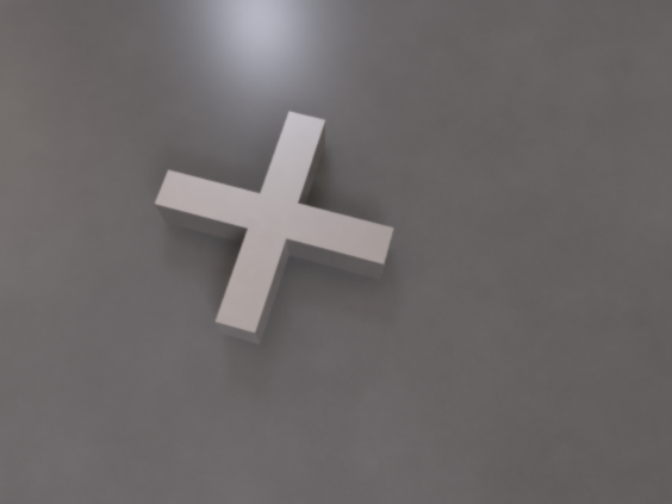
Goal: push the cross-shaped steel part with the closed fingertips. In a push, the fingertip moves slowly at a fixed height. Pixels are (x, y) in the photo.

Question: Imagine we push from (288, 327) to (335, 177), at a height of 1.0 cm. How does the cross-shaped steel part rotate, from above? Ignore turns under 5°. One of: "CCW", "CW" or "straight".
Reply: CCW
